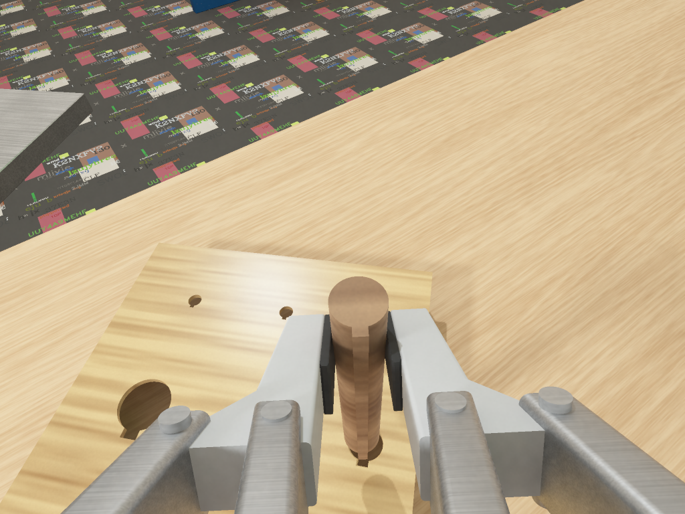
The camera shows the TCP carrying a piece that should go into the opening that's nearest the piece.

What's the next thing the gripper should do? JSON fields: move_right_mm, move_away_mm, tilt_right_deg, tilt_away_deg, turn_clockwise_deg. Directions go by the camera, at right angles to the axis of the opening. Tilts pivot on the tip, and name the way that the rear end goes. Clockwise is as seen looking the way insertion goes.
{"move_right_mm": 1.3, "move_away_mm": 3.0, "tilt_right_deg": -1, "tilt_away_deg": 3, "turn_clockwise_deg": 13}
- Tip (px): (361, 434)
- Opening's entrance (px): (365, 442)
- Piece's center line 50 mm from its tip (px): (360, 371)
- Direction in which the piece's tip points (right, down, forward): [0.04, 0.62, 0.78]
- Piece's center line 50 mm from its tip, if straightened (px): (355, 363)
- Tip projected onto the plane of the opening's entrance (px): (363, 451)
